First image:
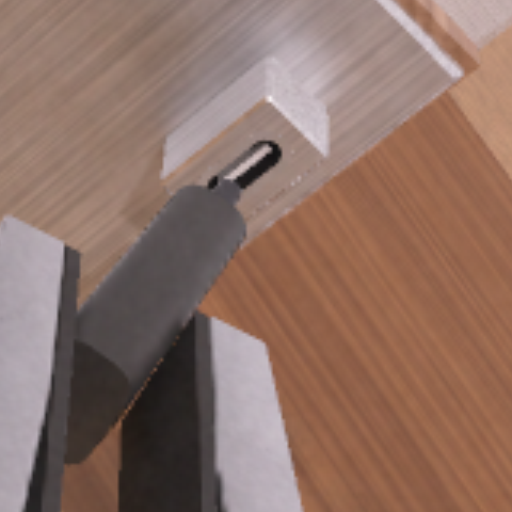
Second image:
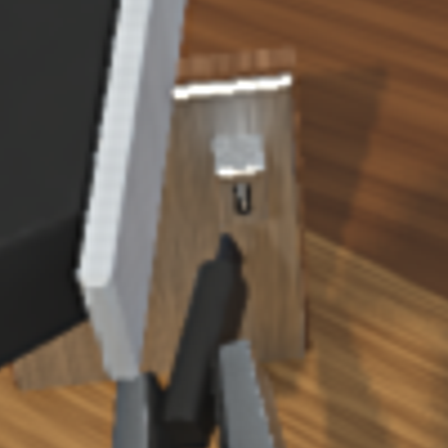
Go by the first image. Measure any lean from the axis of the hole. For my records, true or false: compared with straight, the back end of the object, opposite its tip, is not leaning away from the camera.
True

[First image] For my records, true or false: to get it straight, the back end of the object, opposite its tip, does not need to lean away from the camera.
False

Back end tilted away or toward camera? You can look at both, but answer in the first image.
toward

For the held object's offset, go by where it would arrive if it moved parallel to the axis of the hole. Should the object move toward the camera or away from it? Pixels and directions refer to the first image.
away

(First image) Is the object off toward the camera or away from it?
toward

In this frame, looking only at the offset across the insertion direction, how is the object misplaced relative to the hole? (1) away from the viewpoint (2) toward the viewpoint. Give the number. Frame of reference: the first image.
2

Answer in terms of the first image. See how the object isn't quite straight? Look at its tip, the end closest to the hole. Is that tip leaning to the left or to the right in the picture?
Right

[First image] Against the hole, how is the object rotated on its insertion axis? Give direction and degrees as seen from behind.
Anticlockwise 16°

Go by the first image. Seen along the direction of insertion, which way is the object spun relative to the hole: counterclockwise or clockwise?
It's spun counterclockwise.

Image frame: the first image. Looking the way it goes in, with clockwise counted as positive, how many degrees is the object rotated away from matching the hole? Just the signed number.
-16

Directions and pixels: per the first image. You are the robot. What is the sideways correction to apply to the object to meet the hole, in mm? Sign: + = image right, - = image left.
+3 mm
